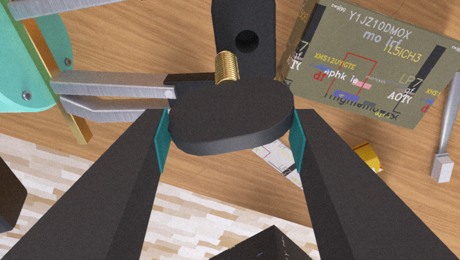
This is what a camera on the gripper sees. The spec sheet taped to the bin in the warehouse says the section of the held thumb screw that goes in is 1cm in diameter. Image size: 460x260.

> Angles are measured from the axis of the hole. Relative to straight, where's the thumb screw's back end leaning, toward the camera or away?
It's leaning away from the camera.

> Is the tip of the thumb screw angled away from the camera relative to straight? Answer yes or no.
no

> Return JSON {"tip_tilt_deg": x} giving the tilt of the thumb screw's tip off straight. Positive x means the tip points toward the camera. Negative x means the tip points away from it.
{"tip_tilt_deg": 5}

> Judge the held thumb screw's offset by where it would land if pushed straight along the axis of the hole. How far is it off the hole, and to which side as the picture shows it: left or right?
9.8 mm to the left

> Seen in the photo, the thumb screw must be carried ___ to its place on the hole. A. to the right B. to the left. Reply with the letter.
A

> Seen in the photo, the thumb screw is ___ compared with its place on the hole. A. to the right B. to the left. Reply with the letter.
B

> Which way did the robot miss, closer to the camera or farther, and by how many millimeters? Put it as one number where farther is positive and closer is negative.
+6.3 mm

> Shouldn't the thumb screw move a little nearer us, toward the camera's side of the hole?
Yes
